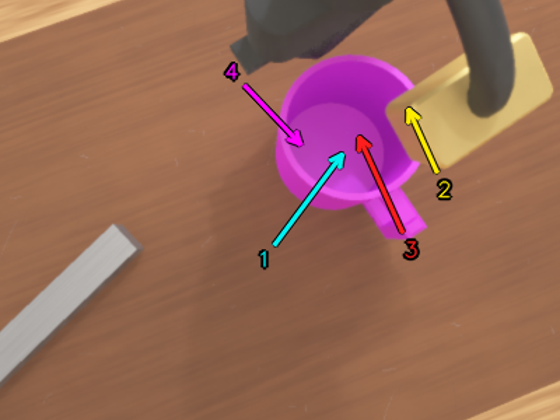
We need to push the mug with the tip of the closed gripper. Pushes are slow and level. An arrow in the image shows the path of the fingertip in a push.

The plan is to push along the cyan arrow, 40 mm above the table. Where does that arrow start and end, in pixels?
From (275, 244) to (342, 154)

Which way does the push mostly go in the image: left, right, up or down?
up

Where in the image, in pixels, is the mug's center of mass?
(344, 151)

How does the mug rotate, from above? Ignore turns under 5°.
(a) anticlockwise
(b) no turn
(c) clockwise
b
